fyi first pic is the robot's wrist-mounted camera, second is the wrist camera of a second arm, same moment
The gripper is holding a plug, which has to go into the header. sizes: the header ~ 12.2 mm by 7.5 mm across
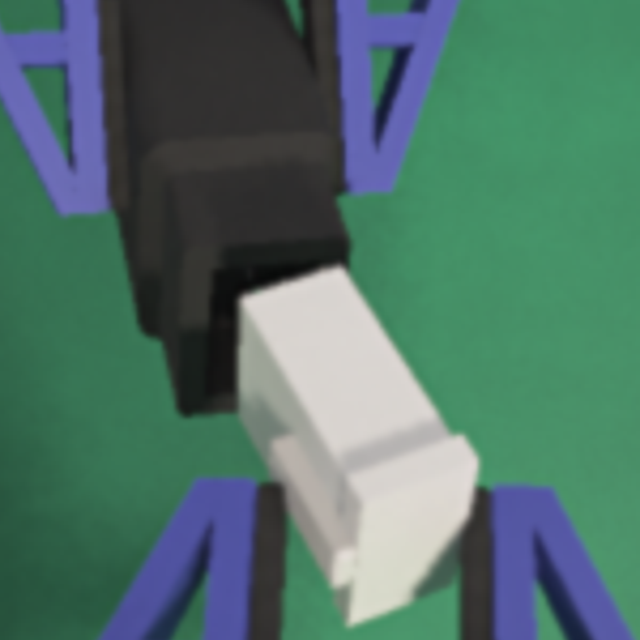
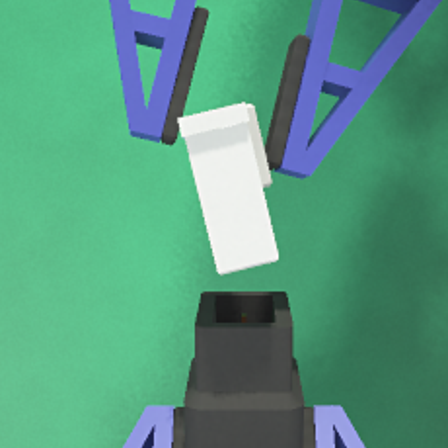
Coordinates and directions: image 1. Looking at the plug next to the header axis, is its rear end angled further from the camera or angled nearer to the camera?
Further

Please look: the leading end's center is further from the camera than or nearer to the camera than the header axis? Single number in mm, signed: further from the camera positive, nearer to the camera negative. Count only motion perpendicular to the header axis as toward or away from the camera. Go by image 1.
-6.0

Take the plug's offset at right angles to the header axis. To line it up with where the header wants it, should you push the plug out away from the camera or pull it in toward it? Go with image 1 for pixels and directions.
Push out

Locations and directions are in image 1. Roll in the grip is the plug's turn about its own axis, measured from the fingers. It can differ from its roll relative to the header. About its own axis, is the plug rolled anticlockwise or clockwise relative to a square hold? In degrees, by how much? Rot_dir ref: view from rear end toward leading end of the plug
Clockwise, 4°

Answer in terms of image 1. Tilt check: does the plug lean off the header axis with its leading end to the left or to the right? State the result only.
Left

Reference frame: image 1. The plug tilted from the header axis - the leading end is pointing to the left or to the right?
Left

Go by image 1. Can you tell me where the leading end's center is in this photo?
(286, 340)

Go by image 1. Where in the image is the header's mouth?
(261, 330)

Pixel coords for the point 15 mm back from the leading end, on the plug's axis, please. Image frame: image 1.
(394, 520)

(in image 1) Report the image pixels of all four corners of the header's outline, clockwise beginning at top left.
(211, 268), (322, 260), (306, 387), (204, 397)

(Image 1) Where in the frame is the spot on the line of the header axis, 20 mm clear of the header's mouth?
(325, 557)

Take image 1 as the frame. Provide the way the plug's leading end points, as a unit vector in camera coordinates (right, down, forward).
[-0.44, -0.66, 0.61]

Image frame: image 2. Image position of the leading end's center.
(245, 260)

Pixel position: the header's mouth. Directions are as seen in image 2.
(244, 308)

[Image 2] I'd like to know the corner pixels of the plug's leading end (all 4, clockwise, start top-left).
(216, 261), (269, 247), (279, 260), (218, 275)

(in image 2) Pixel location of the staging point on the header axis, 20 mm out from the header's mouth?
(244, 145)

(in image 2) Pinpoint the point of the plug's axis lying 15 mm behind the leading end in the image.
(214, 131)

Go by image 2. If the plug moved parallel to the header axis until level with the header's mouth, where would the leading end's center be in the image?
(245, 322)

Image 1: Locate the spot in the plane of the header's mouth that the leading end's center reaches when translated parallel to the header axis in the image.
(264, 264)

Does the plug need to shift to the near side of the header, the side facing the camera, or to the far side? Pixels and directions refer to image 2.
far
